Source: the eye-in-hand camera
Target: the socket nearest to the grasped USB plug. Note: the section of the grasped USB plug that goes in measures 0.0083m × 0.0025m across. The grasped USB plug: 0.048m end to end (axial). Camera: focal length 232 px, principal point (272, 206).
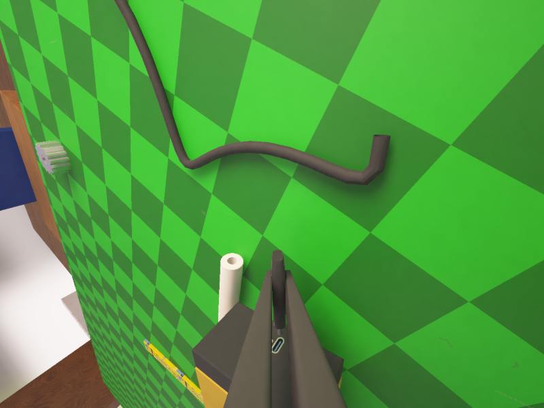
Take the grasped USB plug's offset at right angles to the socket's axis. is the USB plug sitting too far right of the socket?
yes
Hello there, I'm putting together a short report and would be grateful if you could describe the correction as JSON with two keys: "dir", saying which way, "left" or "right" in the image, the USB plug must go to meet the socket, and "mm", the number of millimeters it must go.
{"dir": "left", "mm": 1.3}
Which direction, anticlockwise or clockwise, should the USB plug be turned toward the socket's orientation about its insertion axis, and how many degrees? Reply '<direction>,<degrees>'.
clockwise,33
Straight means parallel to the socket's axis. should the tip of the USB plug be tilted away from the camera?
yes
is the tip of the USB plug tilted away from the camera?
no
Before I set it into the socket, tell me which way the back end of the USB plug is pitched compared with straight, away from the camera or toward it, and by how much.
Away from the camera by 2°
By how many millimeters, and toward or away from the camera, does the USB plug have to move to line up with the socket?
2.2 mm toward the camera.
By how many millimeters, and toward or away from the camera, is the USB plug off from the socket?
2.2 mm away from the camera.
